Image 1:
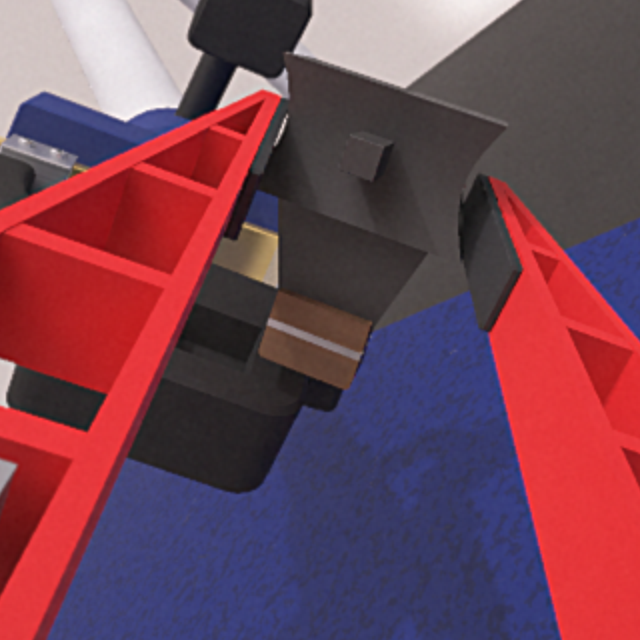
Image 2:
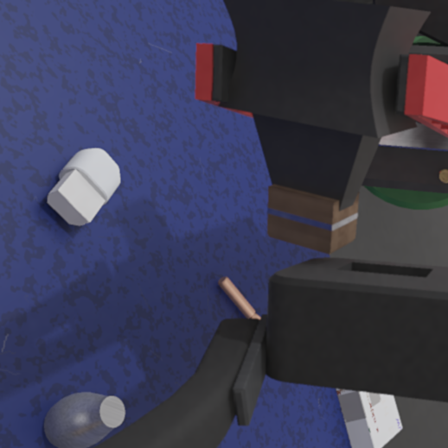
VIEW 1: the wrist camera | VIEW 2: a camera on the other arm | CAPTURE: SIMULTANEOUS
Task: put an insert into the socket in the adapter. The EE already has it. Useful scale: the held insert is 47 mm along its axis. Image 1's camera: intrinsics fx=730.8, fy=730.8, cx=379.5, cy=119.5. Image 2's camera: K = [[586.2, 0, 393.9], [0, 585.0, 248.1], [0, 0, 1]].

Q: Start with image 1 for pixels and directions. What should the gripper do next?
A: Swing the insert's back end 6.8° to the right and 13.9° toward the viewer, pivoting on its leading end. Twist it 14.3° anticlockwise, as seen from its back end. Shift the insert 17.6 mm to the left and 1.7 mm away from the viewer. Then slide it straight in.

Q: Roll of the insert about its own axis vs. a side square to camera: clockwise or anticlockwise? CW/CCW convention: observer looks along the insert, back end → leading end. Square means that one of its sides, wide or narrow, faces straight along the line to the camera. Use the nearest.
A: Clockwise

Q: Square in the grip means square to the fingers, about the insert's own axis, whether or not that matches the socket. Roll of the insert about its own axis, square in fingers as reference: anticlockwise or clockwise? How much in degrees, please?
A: Clockwise, 14.5°
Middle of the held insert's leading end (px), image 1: (310, 361)
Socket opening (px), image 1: (207, 332)
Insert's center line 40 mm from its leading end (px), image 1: (386, 131)
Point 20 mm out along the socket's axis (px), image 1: (248, 236)
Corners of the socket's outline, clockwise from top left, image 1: (167, 292), (262, 328), (249, 375), (145, 336)
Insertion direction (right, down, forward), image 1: [-0.41, 0.86, 0.32]
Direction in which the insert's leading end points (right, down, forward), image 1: [-0.31, 0.95, 0.09]
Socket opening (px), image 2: (386, 269)
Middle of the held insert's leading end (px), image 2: (311, 239)
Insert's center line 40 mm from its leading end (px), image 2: (322, 41)
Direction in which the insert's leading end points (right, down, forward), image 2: [-0.10, 0.92, 0.37]
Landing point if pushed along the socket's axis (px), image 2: (310, 260)
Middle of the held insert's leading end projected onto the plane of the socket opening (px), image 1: (300, 382)

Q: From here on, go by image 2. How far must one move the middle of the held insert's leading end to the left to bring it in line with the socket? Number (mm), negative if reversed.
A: -15.8

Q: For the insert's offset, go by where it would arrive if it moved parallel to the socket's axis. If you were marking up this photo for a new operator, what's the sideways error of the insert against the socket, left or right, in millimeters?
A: Left, 15.8 mm
